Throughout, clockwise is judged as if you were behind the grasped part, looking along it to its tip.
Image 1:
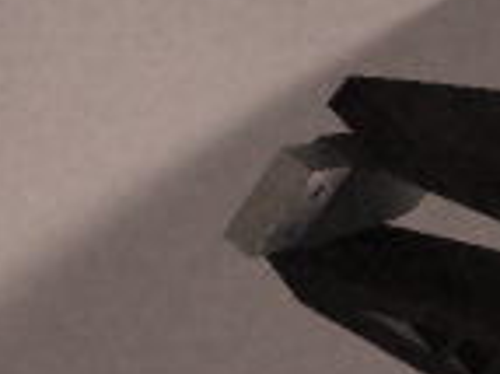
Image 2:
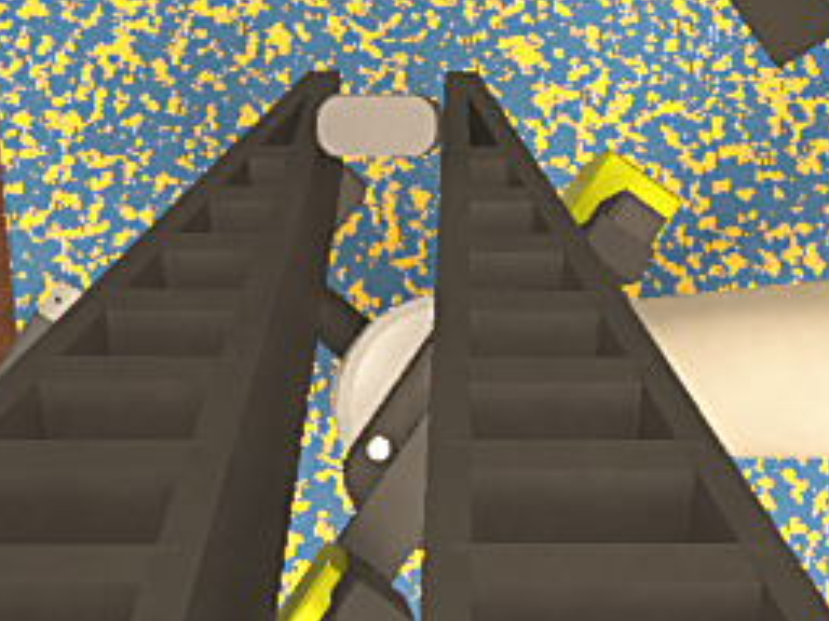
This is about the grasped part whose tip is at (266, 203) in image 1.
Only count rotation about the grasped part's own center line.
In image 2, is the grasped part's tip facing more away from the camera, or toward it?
away
